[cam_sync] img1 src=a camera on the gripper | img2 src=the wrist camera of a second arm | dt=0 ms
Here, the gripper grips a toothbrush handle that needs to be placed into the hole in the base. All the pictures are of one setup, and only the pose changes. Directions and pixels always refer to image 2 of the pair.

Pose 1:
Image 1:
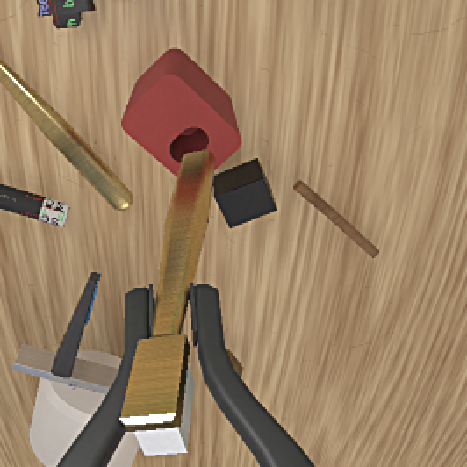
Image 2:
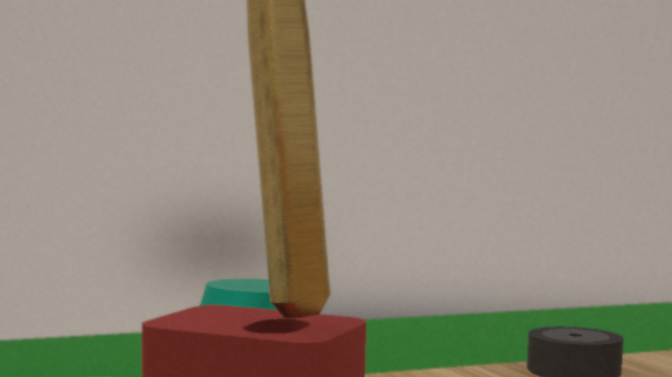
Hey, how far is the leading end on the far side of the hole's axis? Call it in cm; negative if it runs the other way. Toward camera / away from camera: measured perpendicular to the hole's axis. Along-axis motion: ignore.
-0.3
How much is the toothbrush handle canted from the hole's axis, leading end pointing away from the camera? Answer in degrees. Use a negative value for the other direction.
-2.3
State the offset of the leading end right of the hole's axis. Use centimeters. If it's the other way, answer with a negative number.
0.6
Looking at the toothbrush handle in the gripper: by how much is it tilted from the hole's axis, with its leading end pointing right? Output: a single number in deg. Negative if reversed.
5.4
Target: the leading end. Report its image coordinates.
(302, 315)

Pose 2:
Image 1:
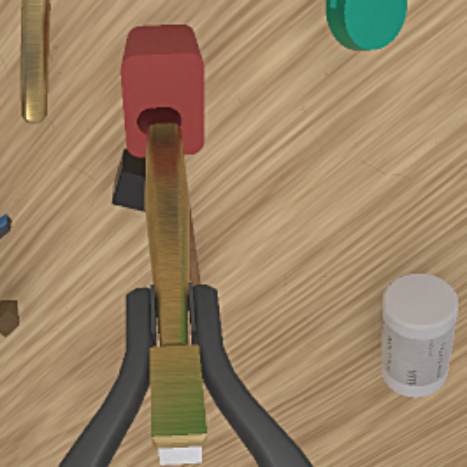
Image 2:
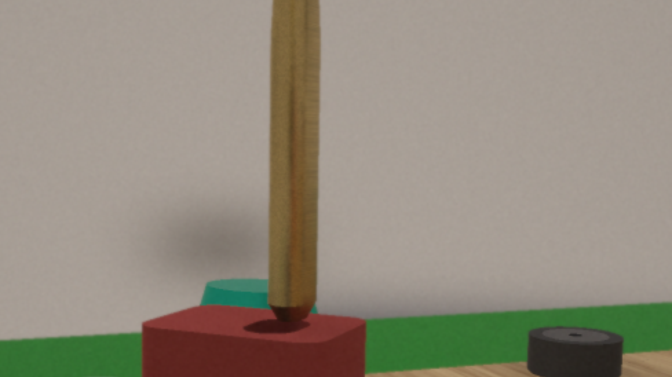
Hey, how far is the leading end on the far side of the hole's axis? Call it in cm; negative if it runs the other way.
0.0
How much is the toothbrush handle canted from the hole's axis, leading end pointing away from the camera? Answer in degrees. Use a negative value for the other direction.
0.0
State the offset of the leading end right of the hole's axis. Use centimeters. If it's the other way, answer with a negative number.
0.3
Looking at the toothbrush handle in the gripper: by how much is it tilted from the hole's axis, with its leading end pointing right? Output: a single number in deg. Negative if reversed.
0.0
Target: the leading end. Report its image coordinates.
(292, 318)

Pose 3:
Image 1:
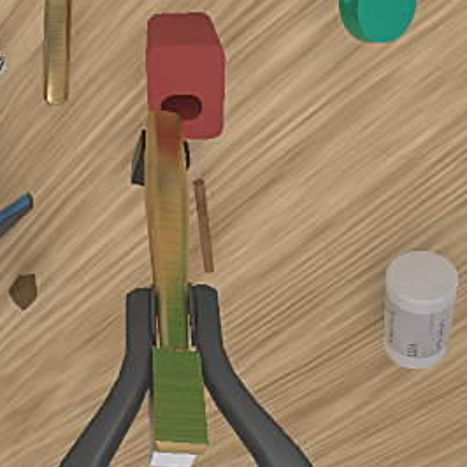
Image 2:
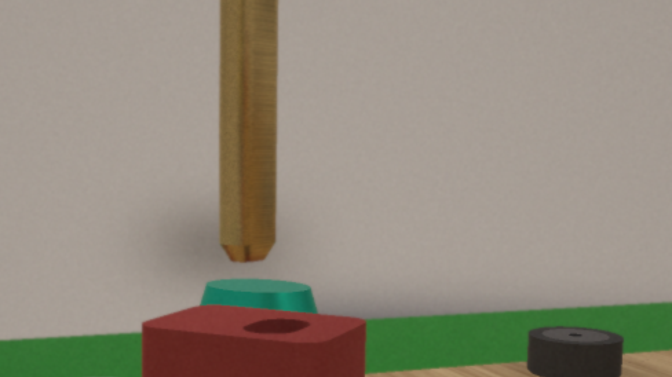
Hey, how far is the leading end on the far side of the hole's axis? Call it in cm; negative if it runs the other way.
-0.6
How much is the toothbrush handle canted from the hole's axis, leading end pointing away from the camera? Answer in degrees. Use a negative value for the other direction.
0.0
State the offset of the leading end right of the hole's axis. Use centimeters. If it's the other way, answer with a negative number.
-0.7
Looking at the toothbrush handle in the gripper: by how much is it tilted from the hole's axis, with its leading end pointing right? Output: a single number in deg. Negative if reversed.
0.0
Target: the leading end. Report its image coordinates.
(247, 260)

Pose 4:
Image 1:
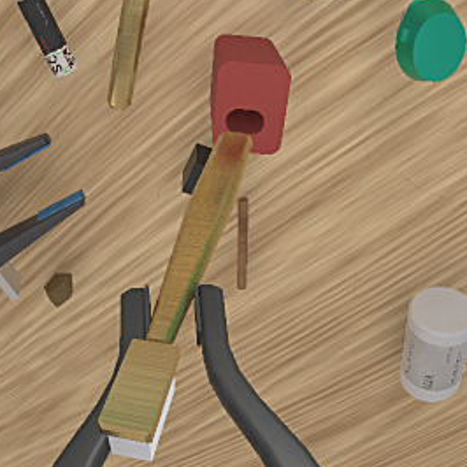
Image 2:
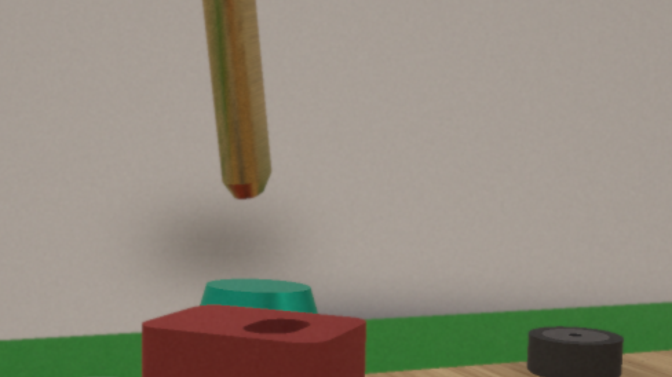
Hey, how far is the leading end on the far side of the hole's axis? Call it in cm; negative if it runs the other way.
-0.4
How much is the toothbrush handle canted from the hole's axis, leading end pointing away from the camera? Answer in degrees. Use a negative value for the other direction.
10.6
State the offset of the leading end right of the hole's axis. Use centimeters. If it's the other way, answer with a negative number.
-0.7
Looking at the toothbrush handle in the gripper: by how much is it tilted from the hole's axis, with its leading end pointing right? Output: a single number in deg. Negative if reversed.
5.8
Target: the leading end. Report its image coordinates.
(249, 194)

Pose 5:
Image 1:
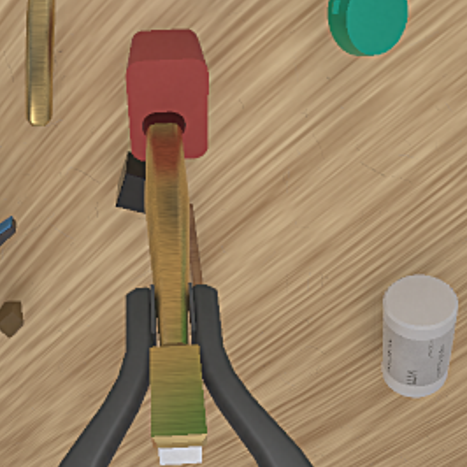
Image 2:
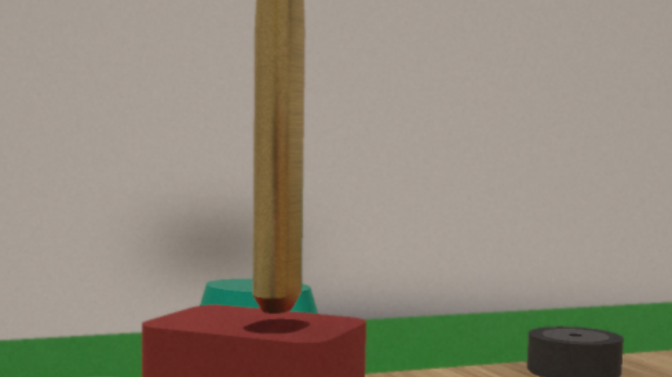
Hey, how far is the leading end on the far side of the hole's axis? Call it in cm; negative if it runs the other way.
0.0
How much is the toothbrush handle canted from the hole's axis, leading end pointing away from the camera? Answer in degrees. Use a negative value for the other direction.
0.0
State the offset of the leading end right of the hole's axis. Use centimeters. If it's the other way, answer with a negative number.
0.0
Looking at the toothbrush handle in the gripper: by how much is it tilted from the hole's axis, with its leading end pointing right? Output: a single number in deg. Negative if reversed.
0.0
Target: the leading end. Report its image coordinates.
(277, 310)

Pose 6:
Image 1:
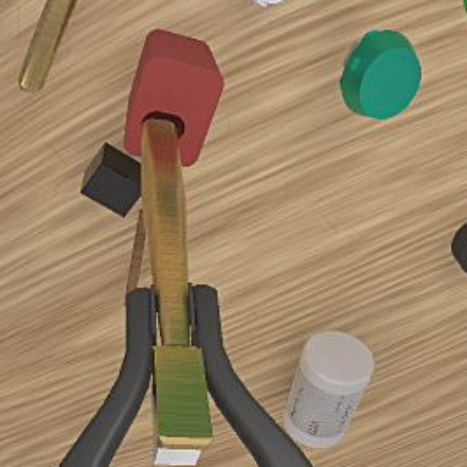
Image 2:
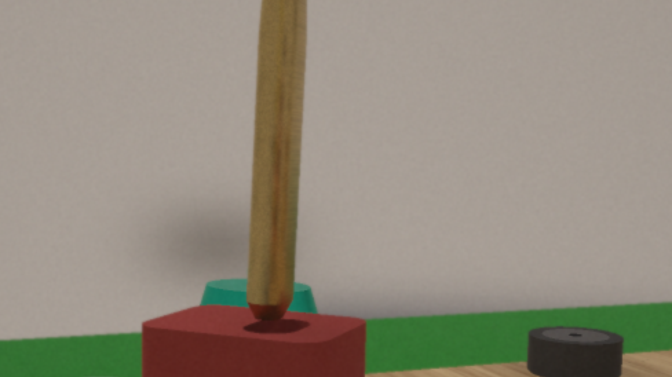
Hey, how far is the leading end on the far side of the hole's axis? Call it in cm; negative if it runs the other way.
-0.2
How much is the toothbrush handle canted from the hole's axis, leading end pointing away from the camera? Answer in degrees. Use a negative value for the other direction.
-0.6
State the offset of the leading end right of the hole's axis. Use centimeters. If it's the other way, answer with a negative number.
-0.2
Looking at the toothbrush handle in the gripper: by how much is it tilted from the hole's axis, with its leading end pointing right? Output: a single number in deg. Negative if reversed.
-2.3
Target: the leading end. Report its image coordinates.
(269, 317)
